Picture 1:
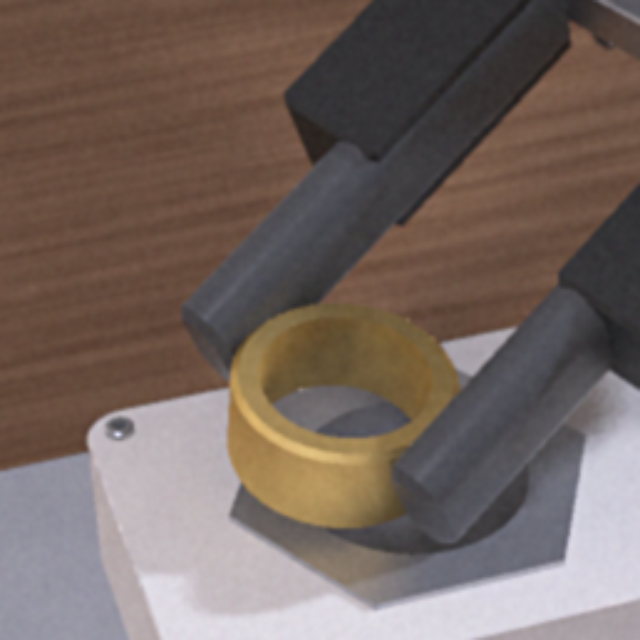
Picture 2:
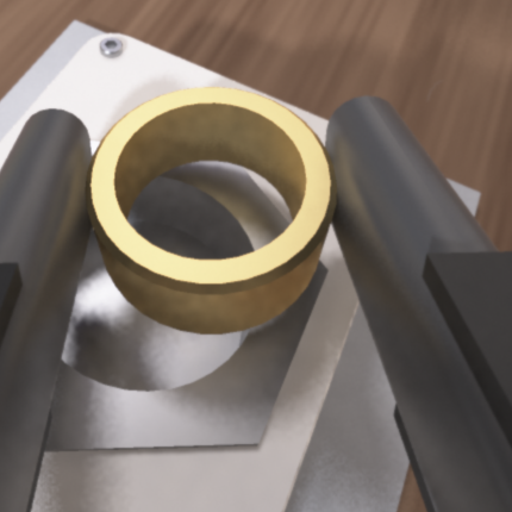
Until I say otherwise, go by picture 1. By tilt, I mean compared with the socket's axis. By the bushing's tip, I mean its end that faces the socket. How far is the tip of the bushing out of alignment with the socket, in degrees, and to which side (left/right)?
5 degrees, left
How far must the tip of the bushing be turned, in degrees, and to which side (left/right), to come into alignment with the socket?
5 degrees, right
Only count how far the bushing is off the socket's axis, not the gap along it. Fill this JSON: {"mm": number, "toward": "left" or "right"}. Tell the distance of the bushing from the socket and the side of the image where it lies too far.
{"mm": 11.2, "toward": "left"}
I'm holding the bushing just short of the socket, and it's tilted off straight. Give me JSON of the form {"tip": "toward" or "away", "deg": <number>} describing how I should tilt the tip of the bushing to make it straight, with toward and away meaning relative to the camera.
{"tip": "toward", "deg": 6}
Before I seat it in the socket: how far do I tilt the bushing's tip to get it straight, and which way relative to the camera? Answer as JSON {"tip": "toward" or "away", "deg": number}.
{"tip": "toward", "deg": 6}
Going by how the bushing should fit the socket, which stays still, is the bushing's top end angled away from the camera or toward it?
The top end is angled 6 degrees toward the camera.
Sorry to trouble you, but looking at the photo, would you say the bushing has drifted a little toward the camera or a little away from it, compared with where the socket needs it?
away
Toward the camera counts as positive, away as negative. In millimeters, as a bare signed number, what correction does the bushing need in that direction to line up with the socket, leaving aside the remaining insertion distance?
2.3
